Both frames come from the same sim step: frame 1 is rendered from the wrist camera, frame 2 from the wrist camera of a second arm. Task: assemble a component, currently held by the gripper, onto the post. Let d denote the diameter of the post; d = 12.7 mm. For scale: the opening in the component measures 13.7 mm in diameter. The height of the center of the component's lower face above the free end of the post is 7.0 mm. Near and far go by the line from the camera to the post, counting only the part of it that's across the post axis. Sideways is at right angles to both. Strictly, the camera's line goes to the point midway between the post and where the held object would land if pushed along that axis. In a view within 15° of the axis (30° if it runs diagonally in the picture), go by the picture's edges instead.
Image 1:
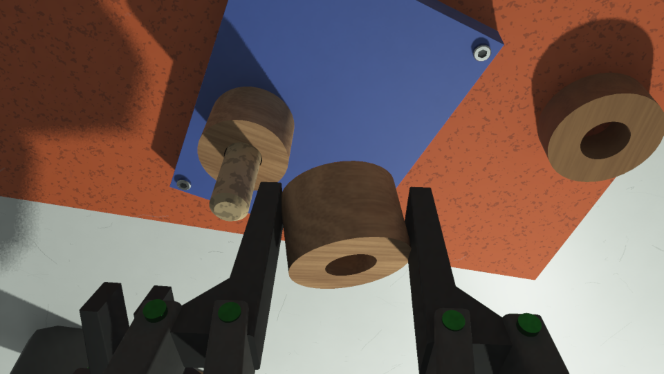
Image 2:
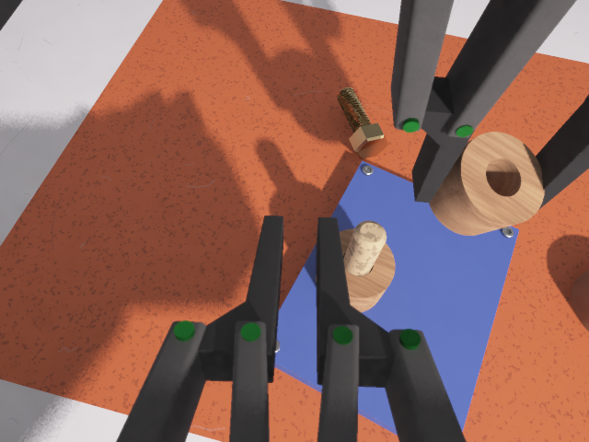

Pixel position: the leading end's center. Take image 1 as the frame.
[337, 193]
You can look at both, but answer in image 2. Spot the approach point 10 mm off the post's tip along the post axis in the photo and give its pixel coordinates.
[377, 219]
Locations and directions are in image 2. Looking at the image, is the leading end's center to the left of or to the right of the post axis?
Right
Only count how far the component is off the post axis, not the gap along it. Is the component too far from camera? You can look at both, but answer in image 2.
Yes
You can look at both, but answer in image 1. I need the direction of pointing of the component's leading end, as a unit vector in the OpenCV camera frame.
[-0.16, -0.84, 0.52]
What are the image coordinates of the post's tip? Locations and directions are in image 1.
[227, 211]
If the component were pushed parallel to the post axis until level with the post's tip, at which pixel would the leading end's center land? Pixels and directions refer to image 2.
[457, 203]
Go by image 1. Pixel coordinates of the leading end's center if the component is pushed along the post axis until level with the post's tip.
[338, 177]
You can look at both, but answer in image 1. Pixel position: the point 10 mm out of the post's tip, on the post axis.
[220, 235]
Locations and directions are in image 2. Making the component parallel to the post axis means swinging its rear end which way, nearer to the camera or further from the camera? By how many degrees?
8° further
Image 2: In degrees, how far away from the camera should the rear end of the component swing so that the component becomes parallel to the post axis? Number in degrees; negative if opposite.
+8
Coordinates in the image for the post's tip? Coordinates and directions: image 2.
[371, 232]
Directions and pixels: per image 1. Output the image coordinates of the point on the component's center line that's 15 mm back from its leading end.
[346, 241]
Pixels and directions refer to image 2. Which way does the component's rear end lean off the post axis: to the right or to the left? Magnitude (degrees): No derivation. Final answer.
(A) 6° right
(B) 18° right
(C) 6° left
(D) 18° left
B
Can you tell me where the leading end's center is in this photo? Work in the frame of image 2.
[464, 194]
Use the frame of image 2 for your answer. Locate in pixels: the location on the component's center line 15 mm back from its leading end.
[489, 183]
